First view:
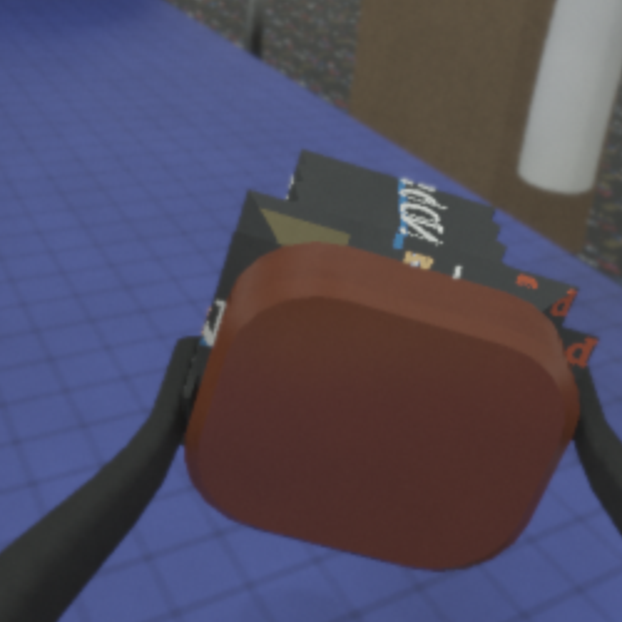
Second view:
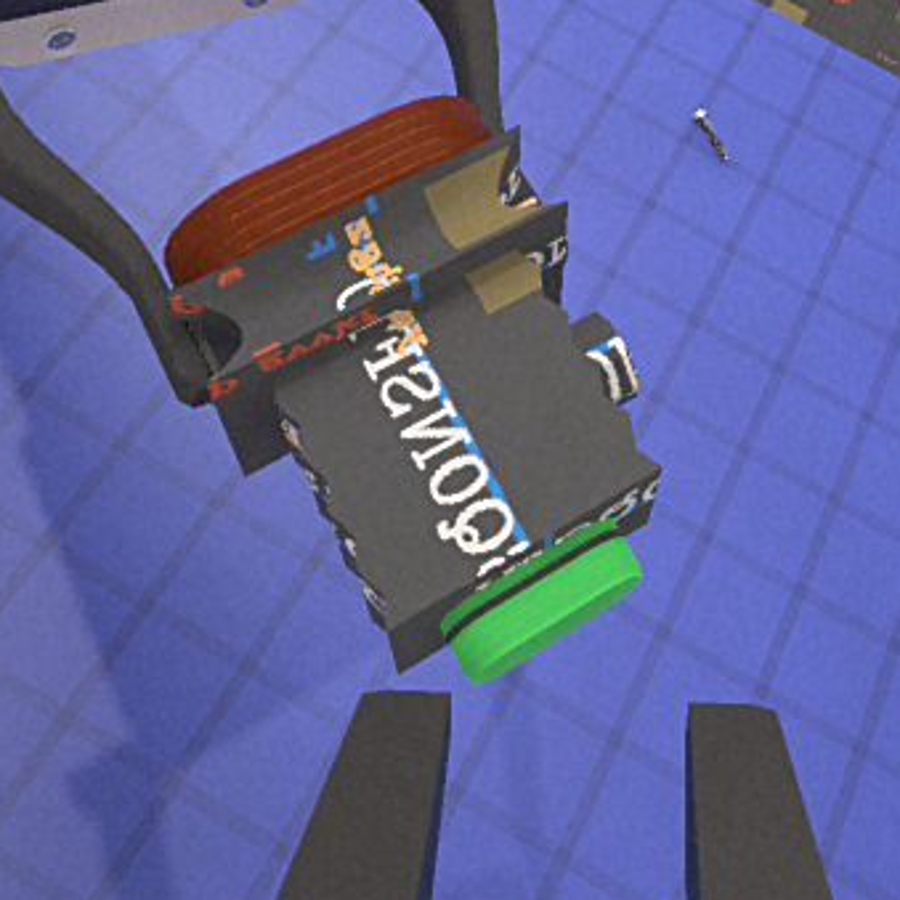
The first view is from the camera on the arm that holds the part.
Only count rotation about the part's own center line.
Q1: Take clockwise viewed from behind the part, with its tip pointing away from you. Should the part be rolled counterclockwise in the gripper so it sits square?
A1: Yes
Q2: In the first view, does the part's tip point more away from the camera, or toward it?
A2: Away
